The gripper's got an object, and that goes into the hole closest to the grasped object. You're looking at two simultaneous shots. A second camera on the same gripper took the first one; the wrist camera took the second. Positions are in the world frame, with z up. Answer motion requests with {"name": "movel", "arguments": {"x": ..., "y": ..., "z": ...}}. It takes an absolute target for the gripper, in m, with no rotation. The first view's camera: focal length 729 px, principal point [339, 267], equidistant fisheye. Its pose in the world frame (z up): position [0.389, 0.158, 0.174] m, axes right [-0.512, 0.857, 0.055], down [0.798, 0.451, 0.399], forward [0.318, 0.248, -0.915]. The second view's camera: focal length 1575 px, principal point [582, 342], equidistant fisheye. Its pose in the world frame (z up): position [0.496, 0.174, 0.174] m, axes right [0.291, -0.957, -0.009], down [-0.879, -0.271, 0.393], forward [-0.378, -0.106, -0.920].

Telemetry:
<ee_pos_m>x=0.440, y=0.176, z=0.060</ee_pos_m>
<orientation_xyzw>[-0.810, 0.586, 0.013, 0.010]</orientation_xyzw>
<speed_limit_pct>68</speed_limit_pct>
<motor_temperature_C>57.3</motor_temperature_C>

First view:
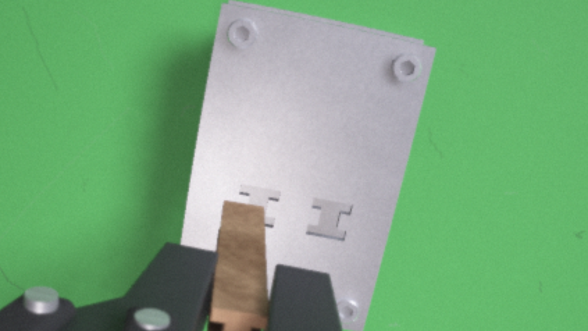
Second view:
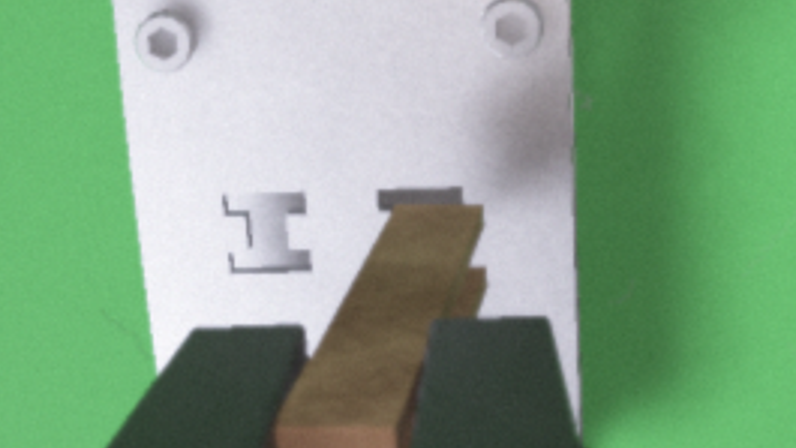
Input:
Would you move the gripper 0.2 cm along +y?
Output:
{"name": "movel", "arguments": {"x": 0.440, "y": 0.178, "z": 0.060}}
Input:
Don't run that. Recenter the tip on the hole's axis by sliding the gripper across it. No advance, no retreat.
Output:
{"name": "movel", "arguments": {"x": 0.438, "y": 0.178, "z": 0.060}}
